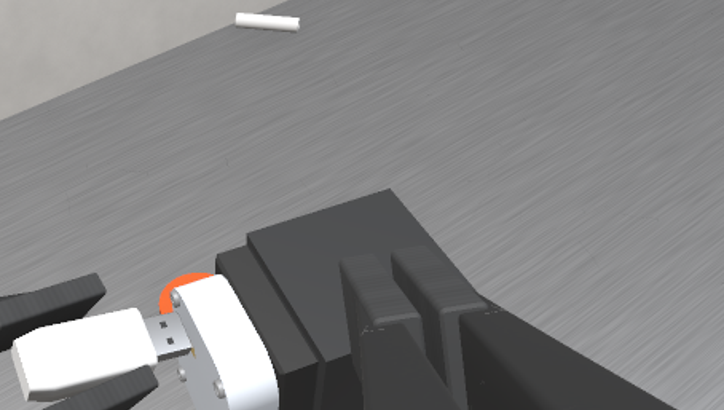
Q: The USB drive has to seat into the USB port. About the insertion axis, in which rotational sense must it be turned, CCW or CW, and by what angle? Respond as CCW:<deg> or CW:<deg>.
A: CCW:14
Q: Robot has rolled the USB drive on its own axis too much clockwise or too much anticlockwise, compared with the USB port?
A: clockwise
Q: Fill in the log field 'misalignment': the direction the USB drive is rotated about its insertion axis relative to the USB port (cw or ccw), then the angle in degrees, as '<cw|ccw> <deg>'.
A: cw 14
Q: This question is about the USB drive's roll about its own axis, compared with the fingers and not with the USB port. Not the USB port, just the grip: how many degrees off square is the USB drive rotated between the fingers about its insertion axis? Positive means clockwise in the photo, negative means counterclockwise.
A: -9°
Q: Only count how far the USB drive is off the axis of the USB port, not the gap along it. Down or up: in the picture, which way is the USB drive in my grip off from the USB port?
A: up
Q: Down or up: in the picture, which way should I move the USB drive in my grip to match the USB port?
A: down
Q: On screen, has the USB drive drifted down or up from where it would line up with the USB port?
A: Up
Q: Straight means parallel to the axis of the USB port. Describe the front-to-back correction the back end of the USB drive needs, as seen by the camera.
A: Leaning away from the camera
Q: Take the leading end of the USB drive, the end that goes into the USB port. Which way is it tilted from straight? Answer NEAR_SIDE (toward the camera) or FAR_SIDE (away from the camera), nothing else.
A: FAR_SIDE
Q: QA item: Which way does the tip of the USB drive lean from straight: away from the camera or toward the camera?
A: The tip leans 13° away from the camera.
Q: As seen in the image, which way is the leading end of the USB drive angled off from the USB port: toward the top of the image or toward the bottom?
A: bottom
